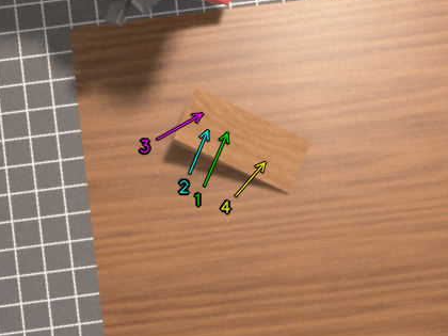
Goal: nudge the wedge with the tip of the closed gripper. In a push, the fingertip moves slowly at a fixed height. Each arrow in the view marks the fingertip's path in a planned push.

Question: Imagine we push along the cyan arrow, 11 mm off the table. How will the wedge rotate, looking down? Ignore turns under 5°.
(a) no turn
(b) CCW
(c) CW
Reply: c
